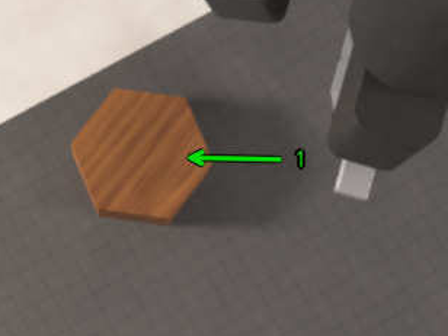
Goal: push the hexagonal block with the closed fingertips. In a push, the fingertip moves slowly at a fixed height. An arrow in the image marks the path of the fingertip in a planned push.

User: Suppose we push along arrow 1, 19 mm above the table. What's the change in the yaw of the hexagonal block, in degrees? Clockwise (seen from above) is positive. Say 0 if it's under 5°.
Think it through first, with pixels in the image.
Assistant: The push goes from (279, 159) to (190, 157).
In the image, it goes mostly left.
The center of mass is at (141, 158).
The push's line passes through the center of mass.
Pushing left, through the center of mass, slides it with almost no turn.
Answer: 0
